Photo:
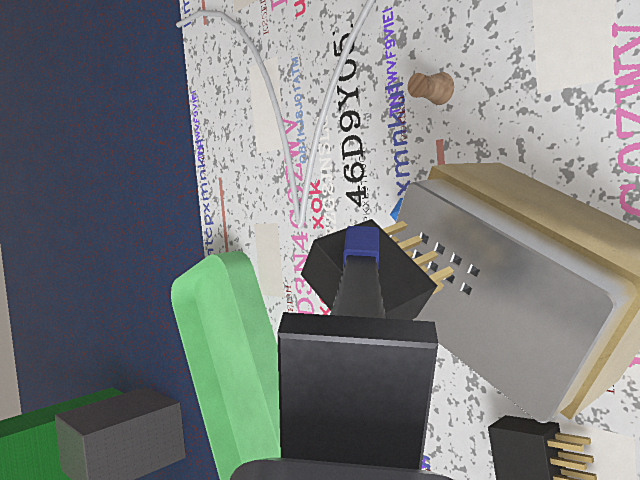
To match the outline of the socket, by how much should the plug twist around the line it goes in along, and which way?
Anticlockwise, 14°.
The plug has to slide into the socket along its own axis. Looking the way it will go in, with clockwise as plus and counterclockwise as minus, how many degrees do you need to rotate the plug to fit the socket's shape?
-14°
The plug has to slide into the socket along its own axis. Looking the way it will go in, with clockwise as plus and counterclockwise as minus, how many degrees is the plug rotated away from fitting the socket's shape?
+14°
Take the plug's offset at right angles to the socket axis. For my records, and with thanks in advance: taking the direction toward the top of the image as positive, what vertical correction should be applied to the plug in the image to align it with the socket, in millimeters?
-5.6 mm
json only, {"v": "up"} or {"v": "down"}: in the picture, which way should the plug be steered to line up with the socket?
{"v": "down"}
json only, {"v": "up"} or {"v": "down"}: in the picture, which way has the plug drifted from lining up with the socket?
{"v": "up"}
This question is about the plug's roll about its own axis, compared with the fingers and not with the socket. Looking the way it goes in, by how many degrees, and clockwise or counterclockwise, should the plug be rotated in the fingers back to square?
It should be rotated 24° counterclockwise back to square.
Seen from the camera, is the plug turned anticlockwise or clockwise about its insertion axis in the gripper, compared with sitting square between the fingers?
Clockwise
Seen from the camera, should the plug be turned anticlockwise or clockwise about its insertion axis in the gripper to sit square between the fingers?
Anticlockwise
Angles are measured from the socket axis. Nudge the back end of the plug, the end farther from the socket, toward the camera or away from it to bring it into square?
Toward the camera
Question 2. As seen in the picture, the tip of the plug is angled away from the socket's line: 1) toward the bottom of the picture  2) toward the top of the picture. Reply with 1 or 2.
2
